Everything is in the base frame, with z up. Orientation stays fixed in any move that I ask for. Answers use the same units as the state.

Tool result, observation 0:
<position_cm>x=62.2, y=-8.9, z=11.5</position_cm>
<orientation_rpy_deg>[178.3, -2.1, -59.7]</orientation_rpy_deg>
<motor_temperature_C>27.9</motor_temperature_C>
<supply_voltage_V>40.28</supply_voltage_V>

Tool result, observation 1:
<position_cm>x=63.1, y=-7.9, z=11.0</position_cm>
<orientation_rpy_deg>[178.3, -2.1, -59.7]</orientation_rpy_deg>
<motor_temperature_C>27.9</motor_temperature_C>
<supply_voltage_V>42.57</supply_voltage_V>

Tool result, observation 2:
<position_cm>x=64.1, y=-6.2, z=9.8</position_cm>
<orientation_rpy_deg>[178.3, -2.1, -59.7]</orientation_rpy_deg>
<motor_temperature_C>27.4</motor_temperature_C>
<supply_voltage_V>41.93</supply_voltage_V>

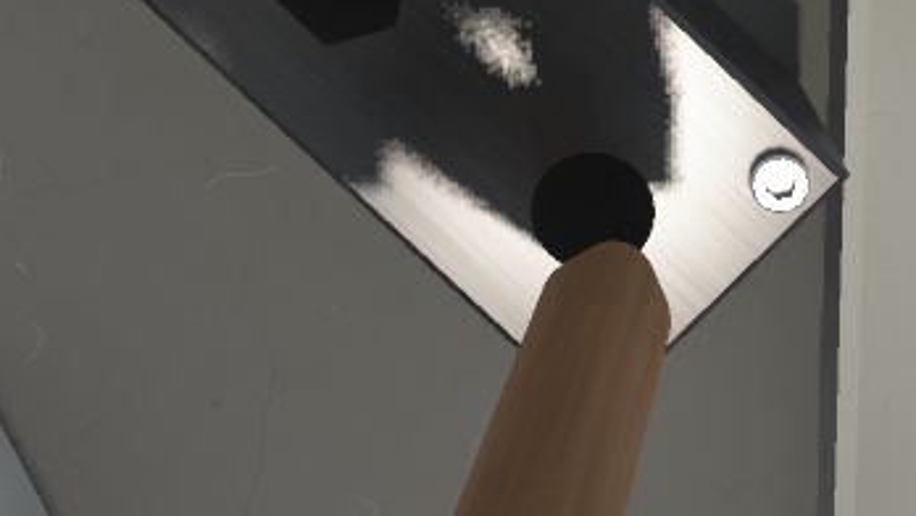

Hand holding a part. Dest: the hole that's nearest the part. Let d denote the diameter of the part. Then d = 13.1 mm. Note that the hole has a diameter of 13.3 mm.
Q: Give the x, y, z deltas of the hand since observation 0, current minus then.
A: x=1.9, y=2.7, z=-1.7
